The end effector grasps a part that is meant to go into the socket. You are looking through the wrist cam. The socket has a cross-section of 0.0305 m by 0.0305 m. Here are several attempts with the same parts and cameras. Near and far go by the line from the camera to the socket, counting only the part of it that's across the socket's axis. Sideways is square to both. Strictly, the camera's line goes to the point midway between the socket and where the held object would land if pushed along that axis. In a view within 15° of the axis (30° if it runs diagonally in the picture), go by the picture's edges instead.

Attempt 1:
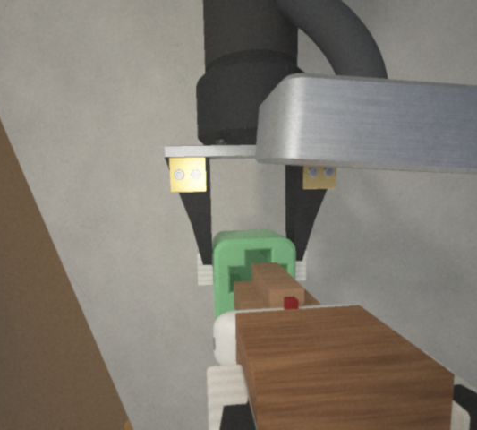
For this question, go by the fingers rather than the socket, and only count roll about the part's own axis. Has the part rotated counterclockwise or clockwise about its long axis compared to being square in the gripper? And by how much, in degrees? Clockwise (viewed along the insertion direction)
0 deg
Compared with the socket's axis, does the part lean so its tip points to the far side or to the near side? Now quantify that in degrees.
Near side, 1 deg
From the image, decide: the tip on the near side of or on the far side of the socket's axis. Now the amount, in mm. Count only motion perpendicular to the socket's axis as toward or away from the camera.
Far side, 2 mm
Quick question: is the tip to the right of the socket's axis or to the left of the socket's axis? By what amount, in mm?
Left, 1 mm

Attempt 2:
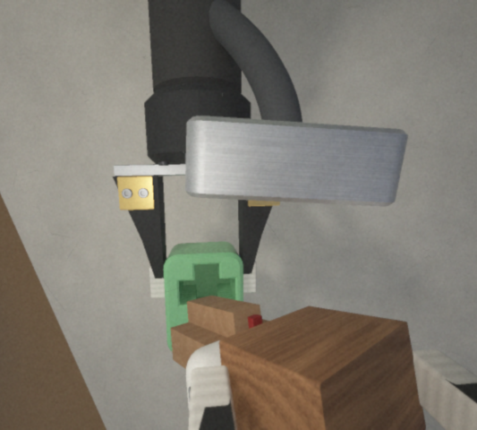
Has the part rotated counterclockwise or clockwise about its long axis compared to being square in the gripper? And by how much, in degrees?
Counterclockwise, 4 deg
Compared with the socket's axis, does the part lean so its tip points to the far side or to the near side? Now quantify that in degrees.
Far side, 15 deg
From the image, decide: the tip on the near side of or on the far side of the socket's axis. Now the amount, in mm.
Far side, 6 mm
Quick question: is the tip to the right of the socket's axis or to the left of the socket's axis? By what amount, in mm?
Left, 4 mm

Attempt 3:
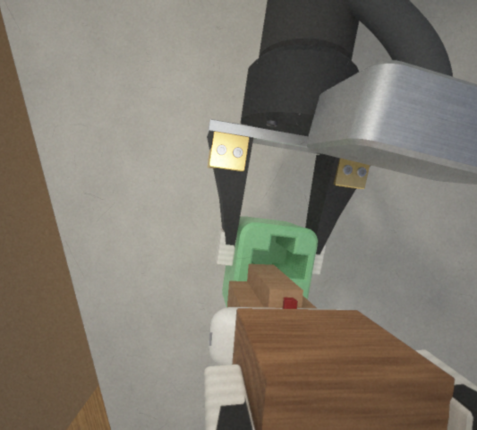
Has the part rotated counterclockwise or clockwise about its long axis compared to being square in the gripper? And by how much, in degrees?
Clockwise, 6 deg
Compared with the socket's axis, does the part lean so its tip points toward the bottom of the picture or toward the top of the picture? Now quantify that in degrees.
Down, 1 deg
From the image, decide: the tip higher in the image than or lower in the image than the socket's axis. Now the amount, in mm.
Lower, 9 mm
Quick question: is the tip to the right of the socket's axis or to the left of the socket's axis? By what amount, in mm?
Left, 15 mm

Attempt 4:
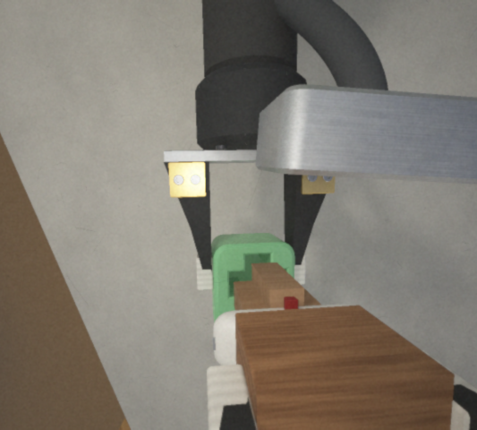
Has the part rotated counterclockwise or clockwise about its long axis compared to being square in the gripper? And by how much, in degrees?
0 deg
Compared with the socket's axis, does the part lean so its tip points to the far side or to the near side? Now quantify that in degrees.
0 deg
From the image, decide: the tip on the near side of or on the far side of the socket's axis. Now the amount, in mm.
0 mm
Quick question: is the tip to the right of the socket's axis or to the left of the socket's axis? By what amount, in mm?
0 mm

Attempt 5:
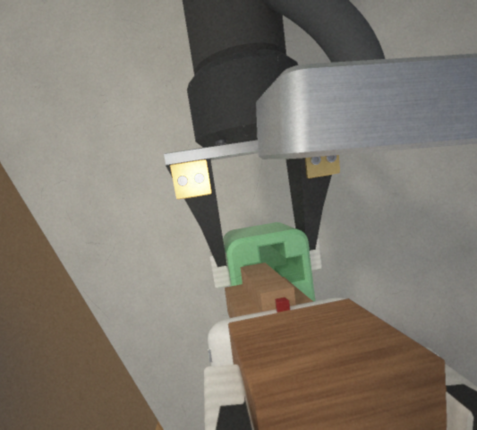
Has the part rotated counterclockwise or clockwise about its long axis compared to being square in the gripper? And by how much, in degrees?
Counterclockwise, 6 deg
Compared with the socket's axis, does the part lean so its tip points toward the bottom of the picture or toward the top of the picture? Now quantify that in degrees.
Down, 1 deg
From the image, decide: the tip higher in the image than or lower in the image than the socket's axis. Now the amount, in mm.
Lower, 6 mm
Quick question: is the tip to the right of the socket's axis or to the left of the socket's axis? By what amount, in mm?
Left, 13 mm

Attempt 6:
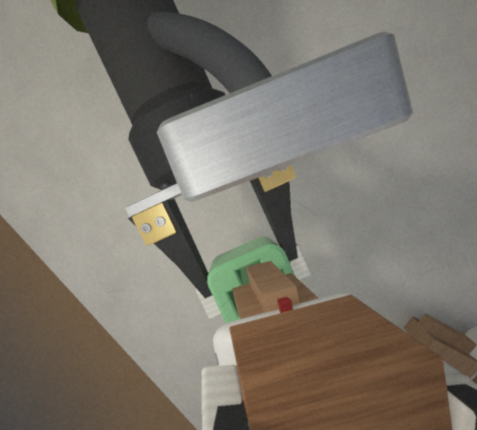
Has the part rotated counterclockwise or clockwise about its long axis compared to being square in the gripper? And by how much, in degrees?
Counterclockwise, 12 deg
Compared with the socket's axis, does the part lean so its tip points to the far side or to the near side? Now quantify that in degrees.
Near side, 5 deg
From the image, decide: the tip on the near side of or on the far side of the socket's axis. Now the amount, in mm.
Near side, 3 mm
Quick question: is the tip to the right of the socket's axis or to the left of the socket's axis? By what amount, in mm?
Right, 2 mm

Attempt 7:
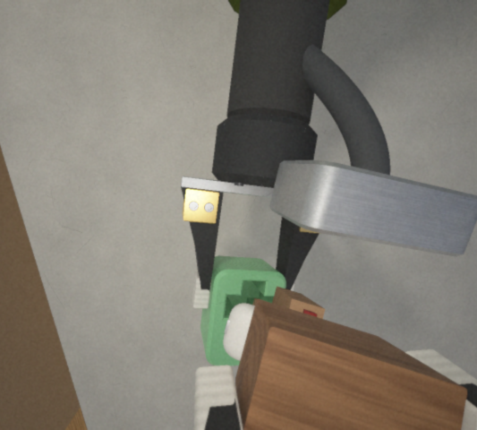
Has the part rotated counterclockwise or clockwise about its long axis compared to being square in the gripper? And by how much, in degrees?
Clockwise, 19 deg
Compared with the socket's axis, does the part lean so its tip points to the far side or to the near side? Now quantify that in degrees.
Far side, 19 deg
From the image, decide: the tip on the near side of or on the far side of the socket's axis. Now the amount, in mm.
0 mm
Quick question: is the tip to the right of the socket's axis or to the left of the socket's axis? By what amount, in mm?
Right, 8 mm

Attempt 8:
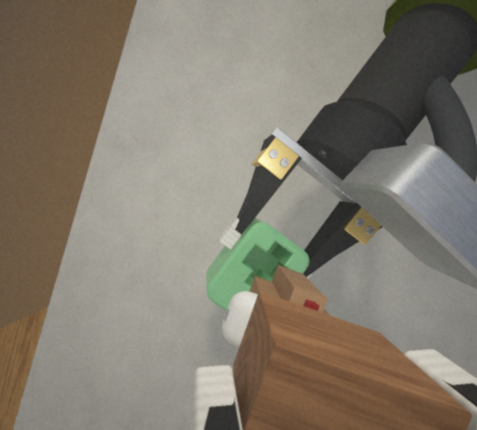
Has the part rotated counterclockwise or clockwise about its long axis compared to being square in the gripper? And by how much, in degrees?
Clockwise, 20 deg
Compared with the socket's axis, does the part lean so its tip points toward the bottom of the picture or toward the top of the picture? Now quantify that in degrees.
Down, 3 deg
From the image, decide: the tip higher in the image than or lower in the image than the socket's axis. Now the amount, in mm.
Lower, 4 mm
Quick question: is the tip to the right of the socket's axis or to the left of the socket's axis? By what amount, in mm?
Left, 3 mm
